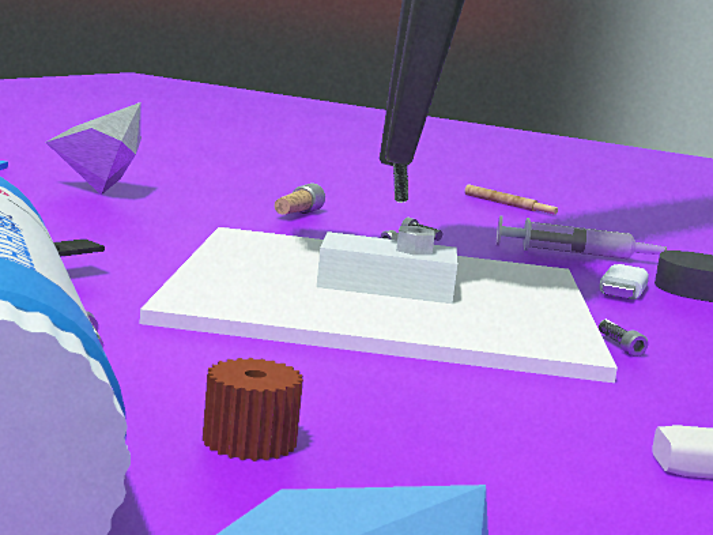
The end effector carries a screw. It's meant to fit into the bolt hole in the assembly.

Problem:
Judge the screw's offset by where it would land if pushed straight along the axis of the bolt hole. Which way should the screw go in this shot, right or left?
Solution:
It should go right.
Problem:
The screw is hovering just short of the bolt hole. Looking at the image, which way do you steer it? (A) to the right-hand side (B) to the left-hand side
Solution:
A
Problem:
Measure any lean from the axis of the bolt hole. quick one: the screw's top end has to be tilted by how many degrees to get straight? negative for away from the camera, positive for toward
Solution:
-19°
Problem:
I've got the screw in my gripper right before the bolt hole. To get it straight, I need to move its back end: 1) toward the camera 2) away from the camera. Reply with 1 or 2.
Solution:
2
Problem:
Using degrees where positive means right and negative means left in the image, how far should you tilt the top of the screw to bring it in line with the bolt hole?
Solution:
8°
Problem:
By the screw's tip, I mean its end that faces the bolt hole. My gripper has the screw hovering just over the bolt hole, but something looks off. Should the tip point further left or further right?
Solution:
Further left.
